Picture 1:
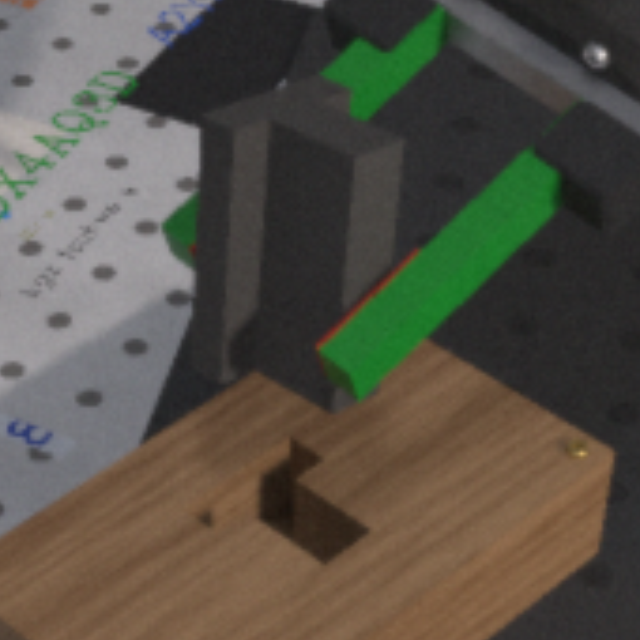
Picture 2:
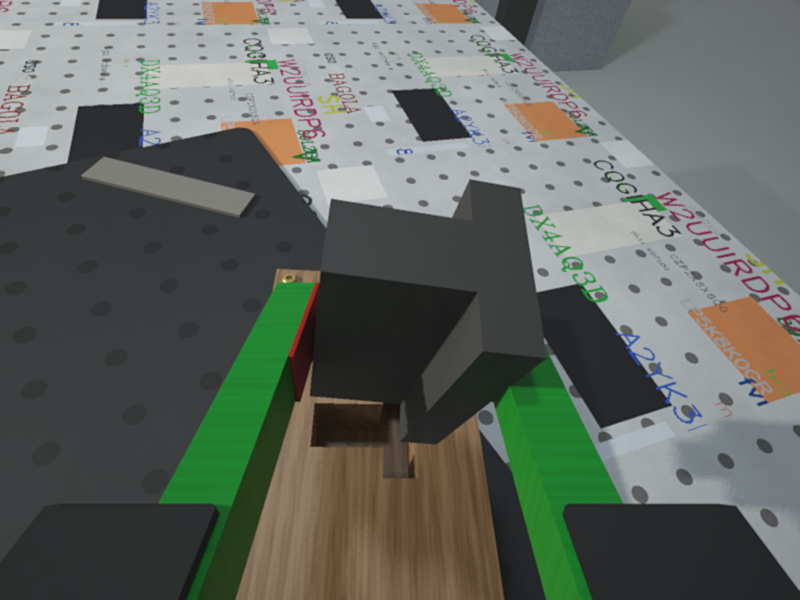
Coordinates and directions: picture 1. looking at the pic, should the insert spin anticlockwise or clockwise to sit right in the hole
anticlockwise
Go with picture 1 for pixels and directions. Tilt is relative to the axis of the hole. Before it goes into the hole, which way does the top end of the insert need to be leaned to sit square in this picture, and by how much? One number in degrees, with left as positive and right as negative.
2°
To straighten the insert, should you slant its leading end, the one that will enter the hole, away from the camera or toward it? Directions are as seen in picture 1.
away
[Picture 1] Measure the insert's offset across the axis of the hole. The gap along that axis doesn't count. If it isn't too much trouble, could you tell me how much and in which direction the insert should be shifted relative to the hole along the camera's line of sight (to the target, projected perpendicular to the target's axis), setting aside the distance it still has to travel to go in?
2.3 mm toward the camera
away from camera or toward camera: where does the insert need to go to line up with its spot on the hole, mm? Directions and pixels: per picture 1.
toward camera, 2.3 mm
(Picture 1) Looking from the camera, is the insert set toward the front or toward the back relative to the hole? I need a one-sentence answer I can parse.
It is set toward the back.
